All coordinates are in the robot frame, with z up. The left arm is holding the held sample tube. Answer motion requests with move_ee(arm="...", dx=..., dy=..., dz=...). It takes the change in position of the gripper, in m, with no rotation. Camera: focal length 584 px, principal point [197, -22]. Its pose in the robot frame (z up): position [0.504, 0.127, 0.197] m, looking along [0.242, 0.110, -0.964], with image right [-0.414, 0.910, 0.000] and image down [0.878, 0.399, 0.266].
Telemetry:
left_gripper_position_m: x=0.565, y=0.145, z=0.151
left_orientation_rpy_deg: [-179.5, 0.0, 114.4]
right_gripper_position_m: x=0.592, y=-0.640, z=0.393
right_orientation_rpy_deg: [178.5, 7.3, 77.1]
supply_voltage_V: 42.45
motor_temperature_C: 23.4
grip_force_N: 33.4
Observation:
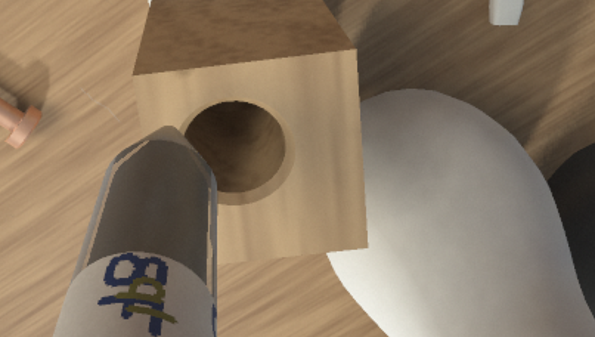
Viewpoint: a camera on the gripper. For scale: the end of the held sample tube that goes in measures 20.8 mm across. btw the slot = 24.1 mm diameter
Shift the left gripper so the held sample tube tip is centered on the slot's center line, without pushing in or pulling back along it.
move_ee(arm="left", dx=0.002, dy=0.017, dz=0.000)

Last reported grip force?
33.4 N

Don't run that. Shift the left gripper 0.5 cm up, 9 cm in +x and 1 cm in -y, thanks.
move_ee(arm="left", dx=0.090, dy=-0.010, dz=0.005)
